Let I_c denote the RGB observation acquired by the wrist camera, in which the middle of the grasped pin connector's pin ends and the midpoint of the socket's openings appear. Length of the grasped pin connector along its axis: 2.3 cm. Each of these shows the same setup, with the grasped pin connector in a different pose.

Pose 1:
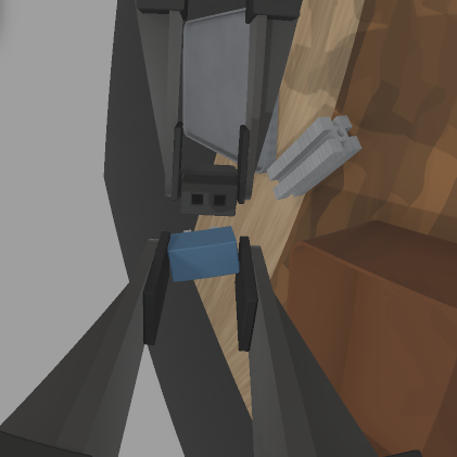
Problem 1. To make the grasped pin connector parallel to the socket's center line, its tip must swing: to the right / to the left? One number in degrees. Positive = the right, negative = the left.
3
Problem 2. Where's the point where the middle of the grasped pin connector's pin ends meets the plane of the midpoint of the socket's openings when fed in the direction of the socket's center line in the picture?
x=201, y=204
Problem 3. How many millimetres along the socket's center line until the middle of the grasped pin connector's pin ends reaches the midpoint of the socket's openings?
24.2 mm

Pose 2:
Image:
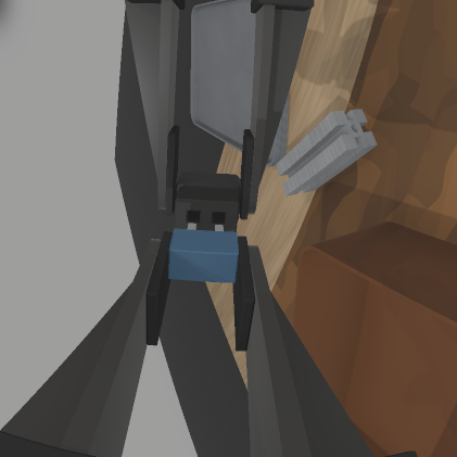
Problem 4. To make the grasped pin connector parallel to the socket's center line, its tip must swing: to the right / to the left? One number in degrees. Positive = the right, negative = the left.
0
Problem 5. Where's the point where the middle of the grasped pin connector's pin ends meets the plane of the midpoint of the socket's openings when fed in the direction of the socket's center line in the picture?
x=206, y=217
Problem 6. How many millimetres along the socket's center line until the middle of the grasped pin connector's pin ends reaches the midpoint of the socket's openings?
6.9 mm

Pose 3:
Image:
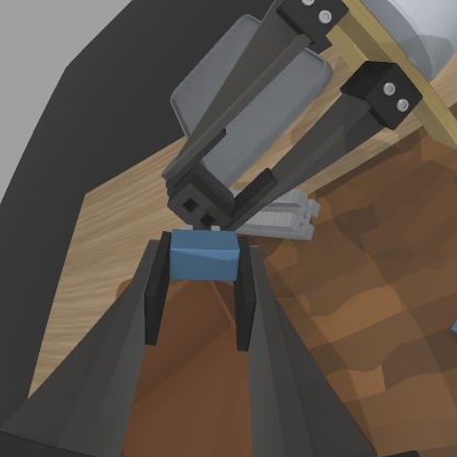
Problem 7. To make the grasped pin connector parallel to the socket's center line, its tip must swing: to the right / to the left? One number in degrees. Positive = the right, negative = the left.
3
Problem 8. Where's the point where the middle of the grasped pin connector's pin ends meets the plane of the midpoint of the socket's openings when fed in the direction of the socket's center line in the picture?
x=203, y=209
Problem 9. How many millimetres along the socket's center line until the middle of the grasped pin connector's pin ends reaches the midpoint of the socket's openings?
14.9 mm

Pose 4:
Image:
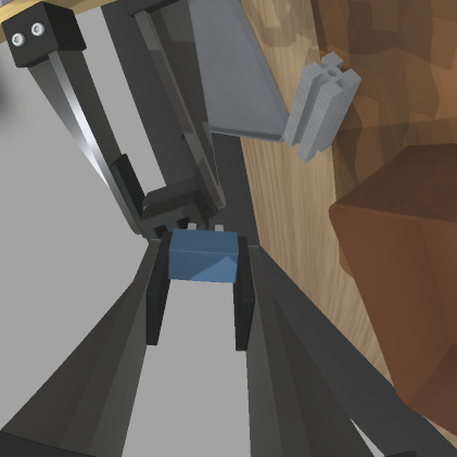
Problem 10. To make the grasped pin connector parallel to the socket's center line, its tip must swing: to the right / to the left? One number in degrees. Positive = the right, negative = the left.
0
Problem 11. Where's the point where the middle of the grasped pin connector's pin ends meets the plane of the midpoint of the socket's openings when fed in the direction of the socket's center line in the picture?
x=206, y=218
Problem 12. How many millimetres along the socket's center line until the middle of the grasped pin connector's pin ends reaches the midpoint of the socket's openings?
6.7 mm

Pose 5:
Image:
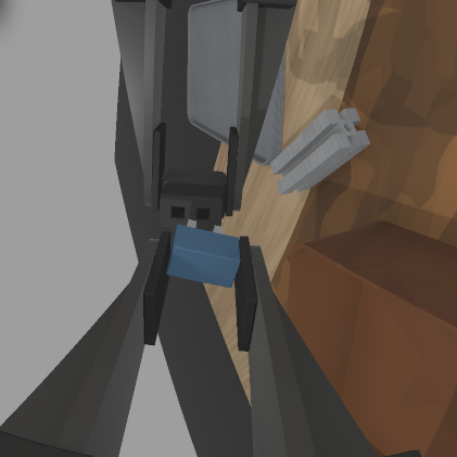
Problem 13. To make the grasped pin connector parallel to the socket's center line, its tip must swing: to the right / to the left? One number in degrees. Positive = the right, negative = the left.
1
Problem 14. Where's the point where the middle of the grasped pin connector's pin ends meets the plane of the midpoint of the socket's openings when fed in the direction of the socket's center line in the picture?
x=205, y=215
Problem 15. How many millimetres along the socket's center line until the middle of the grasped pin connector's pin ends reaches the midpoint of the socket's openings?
8.3 mm
